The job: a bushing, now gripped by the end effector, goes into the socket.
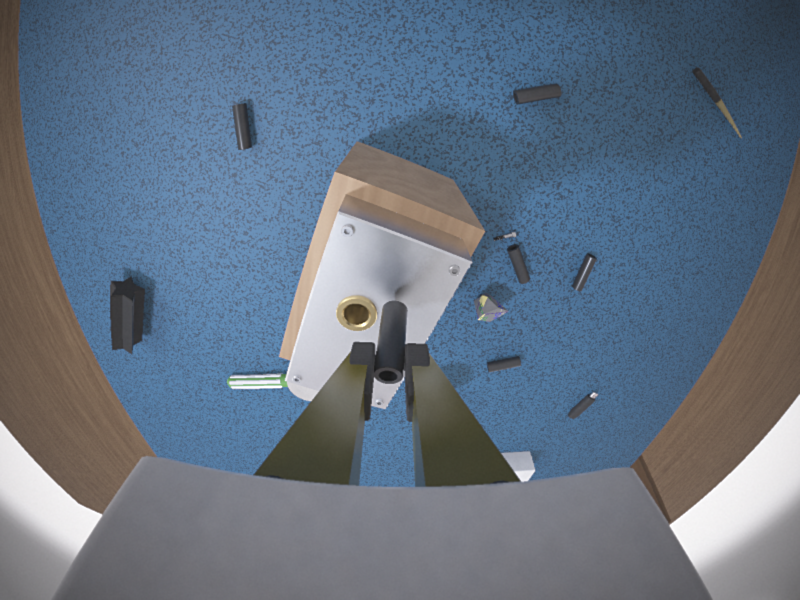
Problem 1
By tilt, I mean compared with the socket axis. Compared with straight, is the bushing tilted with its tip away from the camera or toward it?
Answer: It's tilted with its tip toward the camera.

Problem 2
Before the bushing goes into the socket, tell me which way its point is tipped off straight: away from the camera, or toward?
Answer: Toward

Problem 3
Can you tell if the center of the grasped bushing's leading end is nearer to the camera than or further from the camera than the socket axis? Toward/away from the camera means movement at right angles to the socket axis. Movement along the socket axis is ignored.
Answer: nearer

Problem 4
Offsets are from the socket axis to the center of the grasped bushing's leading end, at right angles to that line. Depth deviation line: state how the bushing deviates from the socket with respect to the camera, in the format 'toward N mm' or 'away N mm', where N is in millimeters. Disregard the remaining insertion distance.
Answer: toward 8 mm

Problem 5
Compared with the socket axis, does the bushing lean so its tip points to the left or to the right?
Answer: right
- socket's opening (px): (356,315)
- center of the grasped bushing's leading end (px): (394,310)
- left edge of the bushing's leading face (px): (382,308)
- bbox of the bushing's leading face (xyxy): [382, 300, 407, 319]
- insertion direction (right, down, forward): [-0.02, -0.55, 0.84]

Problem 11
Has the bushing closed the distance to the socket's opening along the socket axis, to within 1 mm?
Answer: no
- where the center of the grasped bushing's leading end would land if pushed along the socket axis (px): (394,301)
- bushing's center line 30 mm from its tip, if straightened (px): (395,364)
